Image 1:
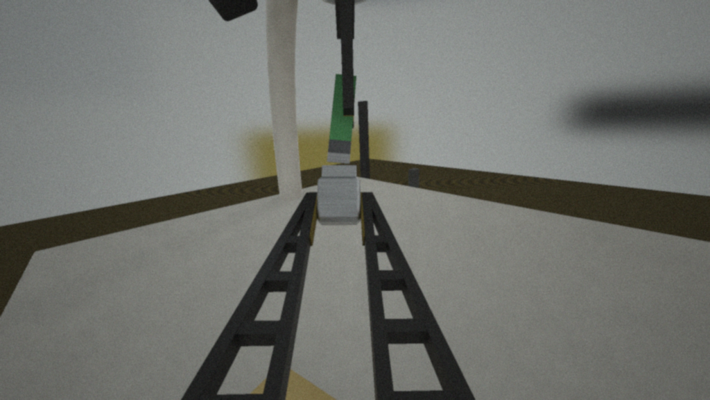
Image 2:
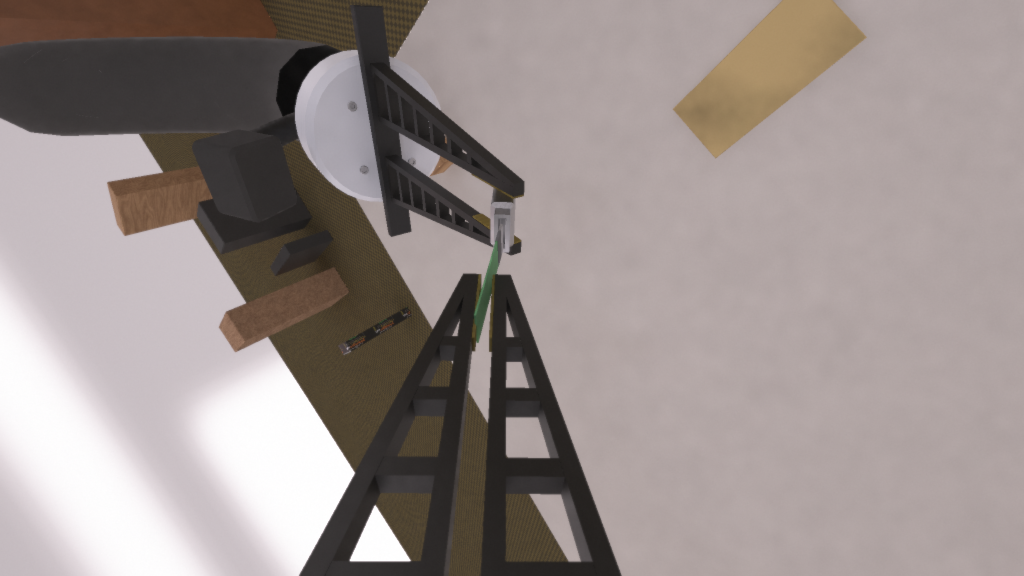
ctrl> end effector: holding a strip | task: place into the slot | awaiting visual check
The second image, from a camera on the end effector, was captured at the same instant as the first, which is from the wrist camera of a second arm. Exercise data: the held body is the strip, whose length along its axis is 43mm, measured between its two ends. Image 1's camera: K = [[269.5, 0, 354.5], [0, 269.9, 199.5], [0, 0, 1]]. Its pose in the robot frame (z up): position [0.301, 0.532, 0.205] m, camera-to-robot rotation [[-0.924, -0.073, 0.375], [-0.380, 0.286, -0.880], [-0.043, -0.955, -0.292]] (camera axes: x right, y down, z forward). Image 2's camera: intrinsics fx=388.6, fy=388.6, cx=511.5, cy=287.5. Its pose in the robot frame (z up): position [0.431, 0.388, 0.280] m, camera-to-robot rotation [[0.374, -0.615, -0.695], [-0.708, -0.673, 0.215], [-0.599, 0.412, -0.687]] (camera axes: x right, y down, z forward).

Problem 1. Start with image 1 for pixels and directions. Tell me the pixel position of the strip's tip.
[338, 162]
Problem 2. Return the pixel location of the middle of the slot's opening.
[339, 168]
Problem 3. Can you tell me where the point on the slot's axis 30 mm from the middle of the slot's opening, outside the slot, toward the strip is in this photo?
[339, 108]
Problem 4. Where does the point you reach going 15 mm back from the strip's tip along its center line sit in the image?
[341, 130]
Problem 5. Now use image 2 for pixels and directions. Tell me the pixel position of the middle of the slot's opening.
[501, 234]
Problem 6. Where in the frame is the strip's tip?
[501, 236]
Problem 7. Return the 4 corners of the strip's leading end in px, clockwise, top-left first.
[500, 223], [502, 223], [503, 248], [501, 248]
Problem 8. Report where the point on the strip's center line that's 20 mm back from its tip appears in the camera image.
[491, 273]
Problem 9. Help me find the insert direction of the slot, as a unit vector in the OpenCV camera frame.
[0.02, -0.58, 0.81]
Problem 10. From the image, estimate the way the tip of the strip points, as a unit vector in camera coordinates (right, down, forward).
[0.13, -0.64, 0.76]
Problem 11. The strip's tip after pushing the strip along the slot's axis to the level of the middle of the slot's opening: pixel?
[502, 232]
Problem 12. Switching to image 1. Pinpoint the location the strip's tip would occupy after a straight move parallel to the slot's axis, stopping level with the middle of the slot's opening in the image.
[338, 168]
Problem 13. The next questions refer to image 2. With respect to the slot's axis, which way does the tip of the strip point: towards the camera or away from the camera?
Towards
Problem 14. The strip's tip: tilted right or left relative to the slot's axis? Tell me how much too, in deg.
6 deg right
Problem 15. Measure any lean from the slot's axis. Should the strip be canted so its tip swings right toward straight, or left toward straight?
Left
